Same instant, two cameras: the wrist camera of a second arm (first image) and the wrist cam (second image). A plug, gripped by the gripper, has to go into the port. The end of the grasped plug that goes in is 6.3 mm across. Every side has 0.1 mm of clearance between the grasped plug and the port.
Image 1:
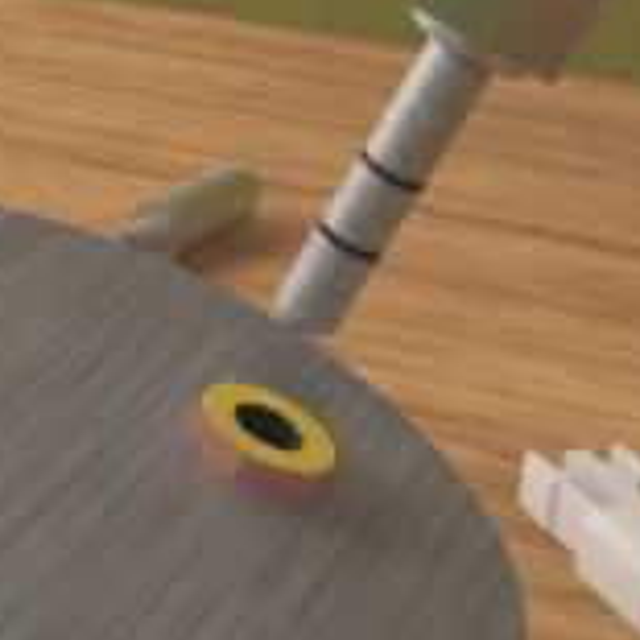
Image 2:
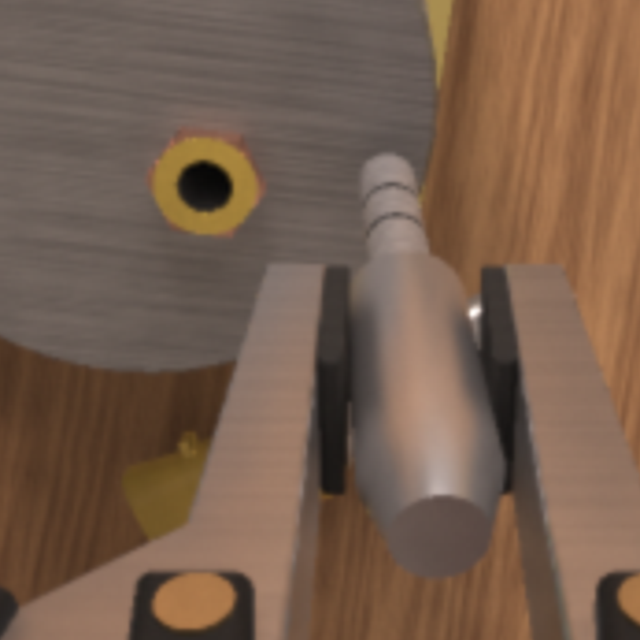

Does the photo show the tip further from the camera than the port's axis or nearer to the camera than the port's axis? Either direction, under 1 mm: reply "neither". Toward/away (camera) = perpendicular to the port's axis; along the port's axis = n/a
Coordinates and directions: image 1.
Further
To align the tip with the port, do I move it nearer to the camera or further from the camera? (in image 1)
Nearer
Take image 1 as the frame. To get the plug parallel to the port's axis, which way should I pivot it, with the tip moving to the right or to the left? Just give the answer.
Right
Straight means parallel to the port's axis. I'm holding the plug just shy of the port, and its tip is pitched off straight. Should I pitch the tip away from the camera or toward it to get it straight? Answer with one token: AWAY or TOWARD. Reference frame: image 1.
AWAY
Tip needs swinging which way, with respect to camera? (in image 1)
Away from the camera.
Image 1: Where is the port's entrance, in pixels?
(269, 427)
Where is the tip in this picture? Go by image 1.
(299, 322)
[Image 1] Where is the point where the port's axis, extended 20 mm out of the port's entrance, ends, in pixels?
(377, 229)
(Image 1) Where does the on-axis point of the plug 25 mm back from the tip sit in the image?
(440, 91)
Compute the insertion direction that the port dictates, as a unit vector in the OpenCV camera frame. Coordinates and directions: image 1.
[-0.40, 0.79, 0.46]
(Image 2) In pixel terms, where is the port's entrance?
(205, 186)
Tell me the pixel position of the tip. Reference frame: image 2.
(386, 176)
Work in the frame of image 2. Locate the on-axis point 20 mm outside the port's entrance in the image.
(181, 260)
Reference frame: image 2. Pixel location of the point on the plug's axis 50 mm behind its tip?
(423, 427)
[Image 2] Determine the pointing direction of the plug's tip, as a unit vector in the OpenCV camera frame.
[-0.07, -0.43, 0.90]
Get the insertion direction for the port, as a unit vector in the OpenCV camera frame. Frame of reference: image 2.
[-0.02, -0.39, 0.92]
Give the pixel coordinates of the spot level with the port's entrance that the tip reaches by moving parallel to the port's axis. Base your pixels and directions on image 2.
(386, 175)
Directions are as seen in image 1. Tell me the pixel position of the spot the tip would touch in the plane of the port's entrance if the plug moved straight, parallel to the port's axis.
(298, 325)
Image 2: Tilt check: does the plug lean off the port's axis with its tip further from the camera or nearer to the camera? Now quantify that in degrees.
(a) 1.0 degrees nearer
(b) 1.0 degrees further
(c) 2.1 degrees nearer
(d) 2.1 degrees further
c
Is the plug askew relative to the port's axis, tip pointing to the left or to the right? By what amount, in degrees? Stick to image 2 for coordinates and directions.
Left, 3.2 degrees
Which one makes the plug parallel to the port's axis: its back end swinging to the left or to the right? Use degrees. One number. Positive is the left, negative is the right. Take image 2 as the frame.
3.2
